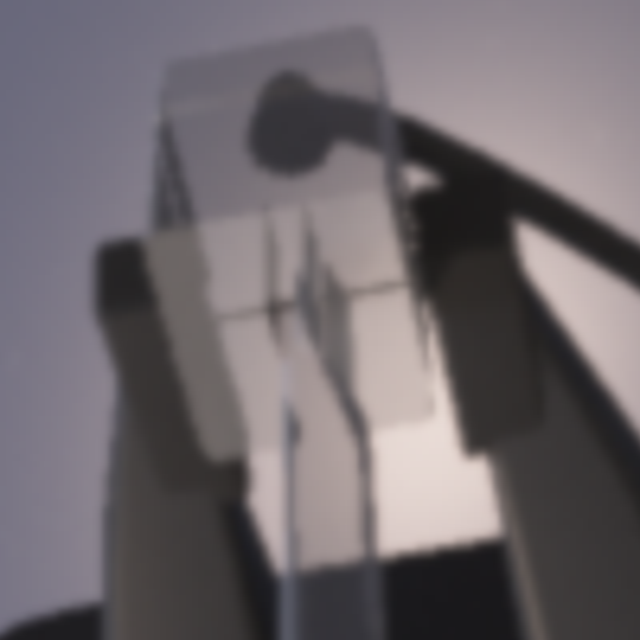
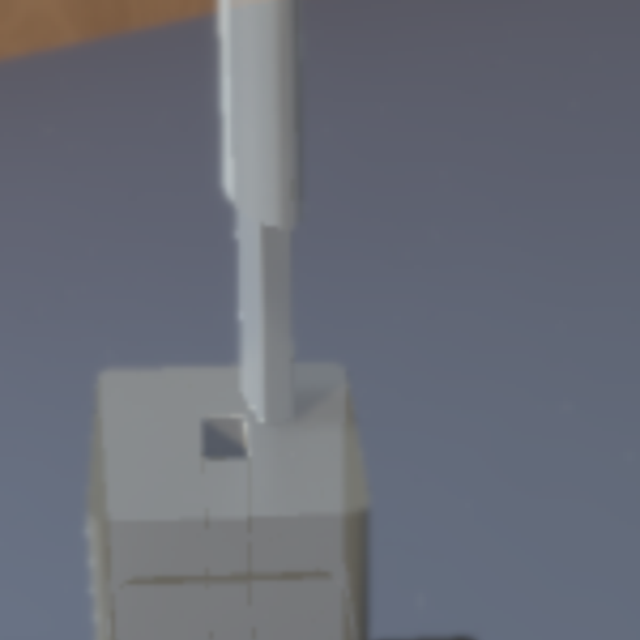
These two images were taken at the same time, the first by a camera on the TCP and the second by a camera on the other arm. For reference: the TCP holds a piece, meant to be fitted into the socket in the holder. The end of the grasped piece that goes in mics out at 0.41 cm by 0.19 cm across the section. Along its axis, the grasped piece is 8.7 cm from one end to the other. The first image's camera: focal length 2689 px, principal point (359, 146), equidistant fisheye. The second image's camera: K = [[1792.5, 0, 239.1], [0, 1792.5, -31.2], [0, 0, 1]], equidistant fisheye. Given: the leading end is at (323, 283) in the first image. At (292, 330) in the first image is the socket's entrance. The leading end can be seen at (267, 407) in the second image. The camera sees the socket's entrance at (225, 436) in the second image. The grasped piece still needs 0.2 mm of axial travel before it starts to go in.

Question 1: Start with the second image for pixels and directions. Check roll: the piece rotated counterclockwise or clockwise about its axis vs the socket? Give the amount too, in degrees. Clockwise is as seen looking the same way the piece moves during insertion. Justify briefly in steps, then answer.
Across its leading end, its midline runs from (251, 410) to (283, 404)
Matched to the socket, that would run from (251, 407) to (284, 406)
So it's rolled about 16° counterclockwise
Answer: 16° counterclockwise
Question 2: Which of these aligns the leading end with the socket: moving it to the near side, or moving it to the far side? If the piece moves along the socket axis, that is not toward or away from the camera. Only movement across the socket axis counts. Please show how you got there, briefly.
The second image: leading end at (267, 407), socket at (225, 436)
The first image: leading end at (323, 283), socket at (292, 330)
Let g be the gap along the axis, d the offset away from the second image's camera, and s the offset to the right in the second image
s ≈ 2.5 mm
In the second image it looks 1.6 mm out along the axis: 0.87 g + 0.5 d - 0.01 s = 1.6
In the first image it looks -2.7 mm out along the axis: 0.54 g - 0.83 d - 0.15 s = -2.7
Solving: g = 0.2 mm, d = 2.9 mm
Answer: Near side
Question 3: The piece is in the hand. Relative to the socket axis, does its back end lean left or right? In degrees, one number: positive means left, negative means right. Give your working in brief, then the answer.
Leading end at (267, 407)
20 mm back along its center line: (261, 79)
If it were straight, that would be at (261, 78)
The difference has a component of 0.3 px left
At about 18.72 px/mm, that's 0.3 / 18.72 = 0.0 mm
Its back end leans asin(0.0 / 20) = 0° that way
Answer: 0
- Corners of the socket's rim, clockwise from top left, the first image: (263, 301), (304, 294), (320, 357), (280, 365)
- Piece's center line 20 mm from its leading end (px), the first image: (330, 482)
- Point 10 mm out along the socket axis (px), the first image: (294, 424)
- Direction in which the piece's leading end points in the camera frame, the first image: [-0.03, -0.49, 0.87]
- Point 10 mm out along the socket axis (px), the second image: (220, 276)
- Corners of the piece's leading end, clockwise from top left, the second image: (240, 393), (272, 388), (295, 420), (263, 426)
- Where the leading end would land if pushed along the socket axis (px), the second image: (267, 409)
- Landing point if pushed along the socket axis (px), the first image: (323, 282)
